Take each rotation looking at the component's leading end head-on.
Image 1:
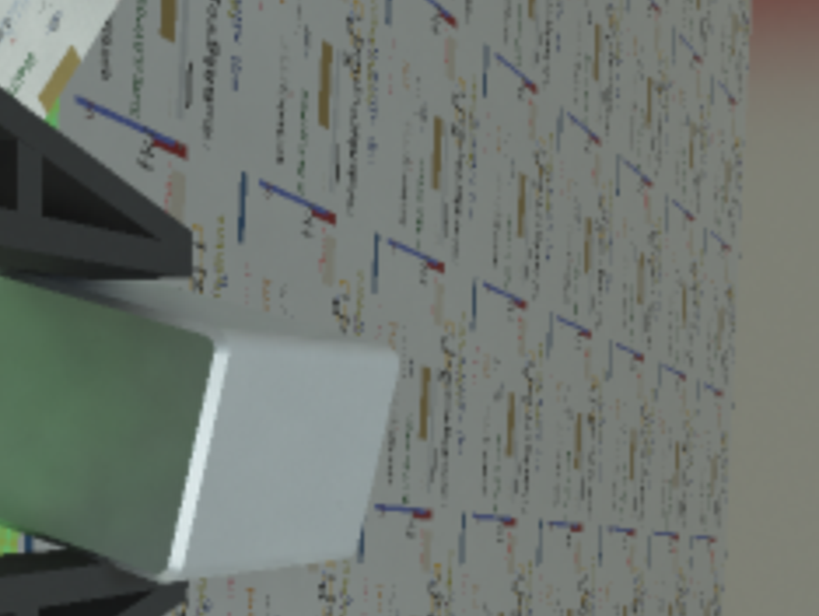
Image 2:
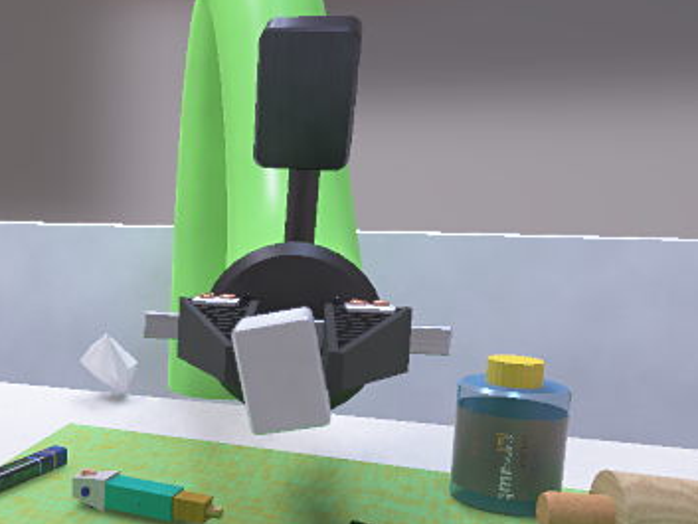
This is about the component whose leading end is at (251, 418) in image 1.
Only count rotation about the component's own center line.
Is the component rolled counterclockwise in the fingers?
yes
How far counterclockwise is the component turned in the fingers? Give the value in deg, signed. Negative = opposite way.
13.6
